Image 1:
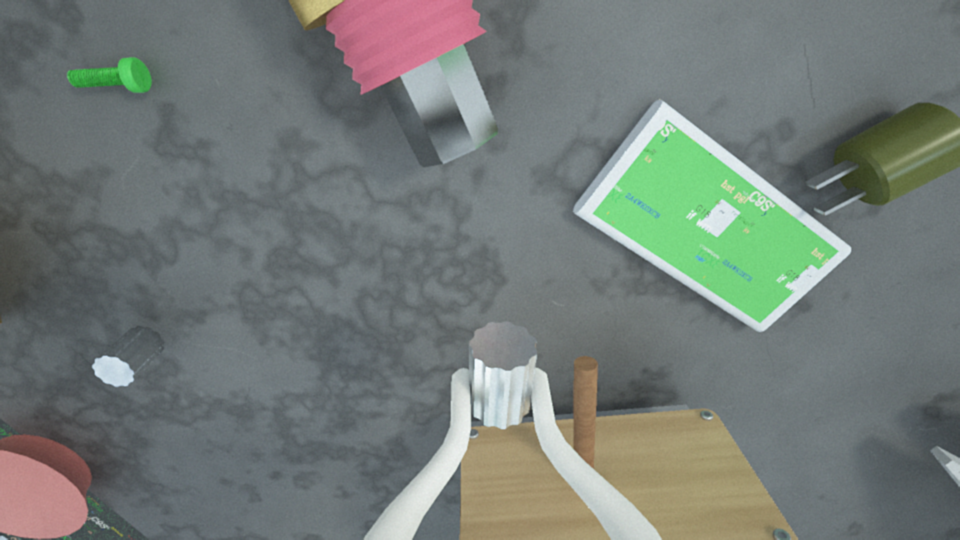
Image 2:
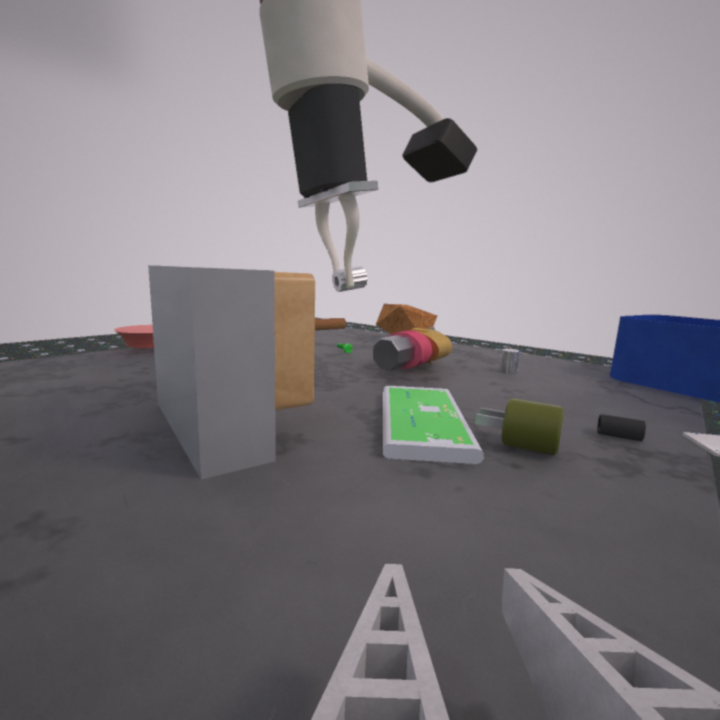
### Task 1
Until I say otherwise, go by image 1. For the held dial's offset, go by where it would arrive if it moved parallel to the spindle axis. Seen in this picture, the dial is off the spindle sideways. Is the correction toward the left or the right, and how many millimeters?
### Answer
Toward the right, 27.3 mm

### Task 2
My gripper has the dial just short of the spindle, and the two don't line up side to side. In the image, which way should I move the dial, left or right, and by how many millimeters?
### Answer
Right, 27.3 mm

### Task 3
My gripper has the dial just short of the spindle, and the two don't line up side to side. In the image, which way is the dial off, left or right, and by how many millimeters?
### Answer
Left, 27.3 mm

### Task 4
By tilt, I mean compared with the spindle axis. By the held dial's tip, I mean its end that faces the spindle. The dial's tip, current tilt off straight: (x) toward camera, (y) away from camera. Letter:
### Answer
y

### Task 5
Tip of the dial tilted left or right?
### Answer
Left

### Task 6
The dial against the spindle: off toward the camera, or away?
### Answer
toward the camera
